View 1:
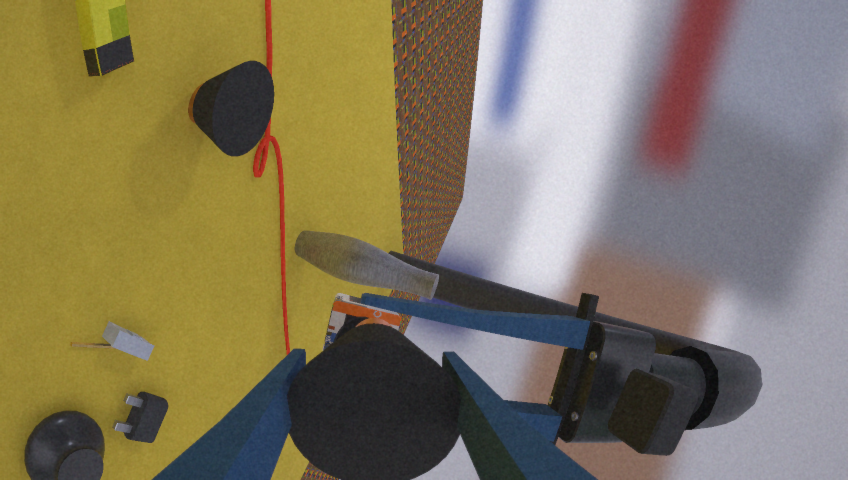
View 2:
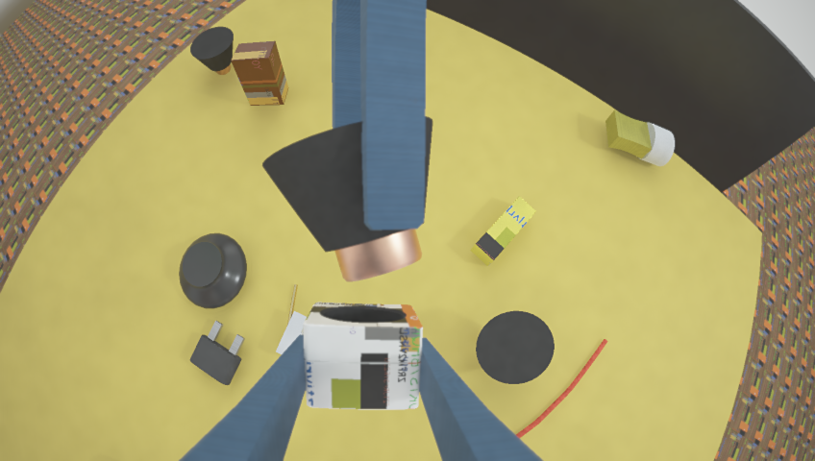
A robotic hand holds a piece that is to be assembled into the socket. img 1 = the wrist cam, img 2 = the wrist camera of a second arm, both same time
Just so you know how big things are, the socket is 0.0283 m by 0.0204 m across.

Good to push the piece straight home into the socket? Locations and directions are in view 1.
Not yet. Tilt the piece's tail end 4 degrees to the right and 17 degrees toward the top of the picture, pivoting on its leading end. Turn it 14 degrees clockwise, as seen from its tail end. Move the piece 5.6 mm to the left and 5.3 mm toward the bottom of the picture. Then slide it straight in.
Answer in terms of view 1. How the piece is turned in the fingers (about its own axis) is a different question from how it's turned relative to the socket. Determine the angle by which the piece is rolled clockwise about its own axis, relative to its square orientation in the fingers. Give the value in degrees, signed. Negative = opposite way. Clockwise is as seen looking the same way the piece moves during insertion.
0
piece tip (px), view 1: (374, 348)
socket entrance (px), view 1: (358, 350)
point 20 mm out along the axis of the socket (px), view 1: (360, 364)
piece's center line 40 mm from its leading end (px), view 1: (374, 420)
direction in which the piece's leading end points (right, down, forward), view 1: [-0.11, -0.27, 0.96]
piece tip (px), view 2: (384, 269)
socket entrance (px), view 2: (363, 313)
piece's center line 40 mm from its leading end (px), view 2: (350, 151)
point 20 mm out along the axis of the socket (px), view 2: (364, 256)
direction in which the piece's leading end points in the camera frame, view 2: [0.27, 0.96, 0.07]
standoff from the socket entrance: 16.5 mm
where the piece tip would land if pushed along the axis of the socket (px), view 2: (382, 317)
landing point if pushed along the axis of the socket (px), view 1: (371, 338)
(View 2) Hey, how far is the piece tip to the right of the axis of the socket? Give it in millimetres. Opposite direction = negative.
6.6
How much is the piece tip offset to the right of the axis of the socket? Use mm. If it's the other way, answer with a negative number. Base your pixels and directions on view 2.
6.6
